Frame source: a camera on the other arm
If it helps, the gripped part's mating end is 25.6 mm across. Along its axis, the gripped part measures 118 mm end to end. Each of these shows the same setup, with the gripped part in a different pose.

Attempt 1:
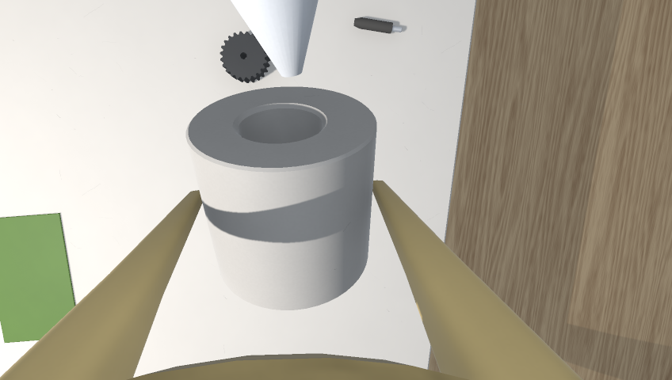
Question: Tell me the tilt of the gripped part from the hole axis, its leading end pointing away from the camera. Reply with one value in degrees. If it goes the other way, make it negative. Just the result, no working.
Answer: -3

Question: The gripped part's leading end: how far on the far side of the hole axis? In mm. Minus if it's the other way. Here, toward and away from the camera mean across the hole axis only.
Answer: 4.0

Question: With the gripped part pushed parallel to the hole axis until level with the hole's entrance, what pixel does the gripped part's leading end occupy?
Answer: [294, 115]

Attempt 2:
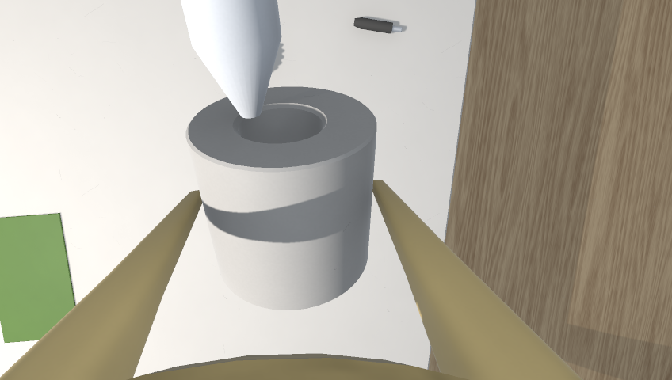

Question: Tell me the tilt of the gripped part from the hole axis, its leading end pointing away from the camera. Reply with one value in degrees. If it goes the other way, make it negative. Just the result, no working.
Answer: -2

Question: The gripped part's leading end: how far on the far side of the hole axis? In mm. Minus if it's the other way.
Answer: 6.4

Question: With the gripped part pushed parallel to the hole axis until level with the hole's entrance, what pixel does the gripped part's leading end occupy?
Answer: [250, 115]

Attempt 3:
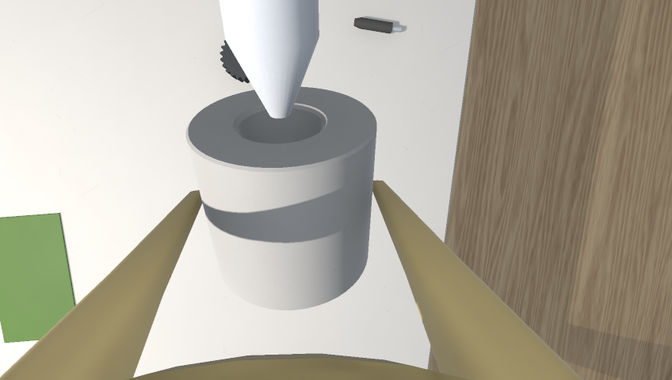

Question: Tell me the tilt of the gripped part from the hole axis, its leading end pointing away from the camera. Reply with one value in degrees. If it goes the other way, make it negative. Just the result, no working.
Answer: 0

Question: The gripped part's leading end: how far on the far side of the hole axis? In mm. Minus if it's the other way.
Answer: 0.0

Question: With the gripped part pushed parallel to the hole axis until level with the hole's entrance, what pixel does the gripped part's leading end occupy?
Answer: [280, 121]
